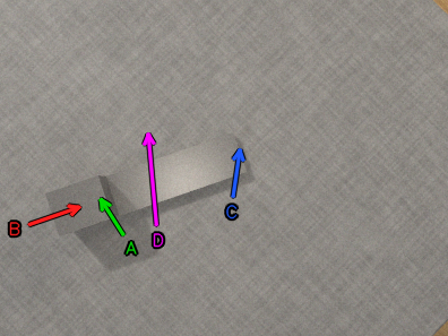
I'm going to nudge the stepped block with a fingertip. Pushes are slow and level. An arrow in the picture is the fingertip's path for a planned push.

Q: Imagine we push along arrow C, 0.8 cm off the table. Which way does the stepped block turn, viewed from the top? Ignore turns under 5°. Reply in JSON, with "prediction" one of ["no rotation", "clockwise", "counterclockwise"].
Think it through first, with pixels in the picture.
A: The push goes from [233, 196] to [239, 150].
In the picture, it goes mostly up.
The center of mass is at [120, 193].
The push's line passes right of the center of mass.
Pushing up, right of the center of mass, turns it counterclockwise.
Answer: {"prediction": "counterclockwise"}
